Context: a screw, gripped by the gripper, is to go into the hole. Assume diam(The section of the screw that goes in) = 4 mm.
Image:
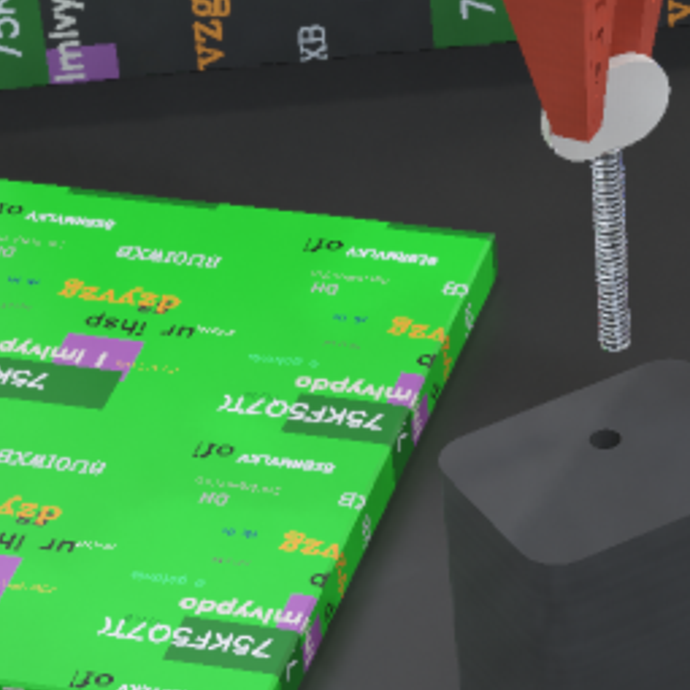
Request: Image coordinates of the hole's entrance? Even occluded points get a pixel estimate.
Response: (605, 439)
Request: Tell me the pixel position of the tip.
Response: (614, 343)
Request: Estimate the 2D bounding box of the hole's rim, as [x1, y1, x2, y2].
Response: [588, 429, 621, 449]
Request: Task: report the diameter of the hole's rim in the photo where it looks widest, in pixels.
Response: 33 px
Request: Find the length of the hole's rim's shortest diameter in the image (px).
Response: 20 px
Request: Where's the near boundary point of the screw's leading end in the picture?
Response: (615, 352)
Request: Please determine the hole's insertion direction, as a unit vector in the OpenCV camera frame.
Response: [0.07, 0.76, 0.64]
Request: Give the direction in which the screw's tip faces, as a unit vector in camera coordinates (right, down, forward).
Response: [0.06, 0.76, 0.65]
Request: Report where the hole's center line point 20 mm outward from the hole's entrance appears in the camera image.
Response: (597, 314)
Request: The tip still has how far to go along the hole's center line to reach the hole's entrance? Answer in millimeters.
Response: 10.7 mm
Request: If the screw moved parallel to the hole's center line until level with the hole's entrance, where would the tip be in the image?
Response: (618, 409)
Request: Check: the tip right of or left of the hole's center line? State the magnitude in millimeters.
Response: Right, 2.0 mm
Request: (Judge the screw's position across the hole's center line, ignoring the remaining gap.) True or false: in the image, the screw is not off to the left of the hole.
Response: True
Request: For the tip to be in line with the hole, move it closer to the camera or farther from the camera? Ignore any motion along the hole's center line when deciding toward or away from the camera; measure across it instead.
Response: Closer
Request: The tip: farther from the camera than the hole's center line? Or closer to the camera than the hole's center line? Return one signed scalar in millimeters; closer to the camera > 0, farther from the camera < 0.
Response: -6.2
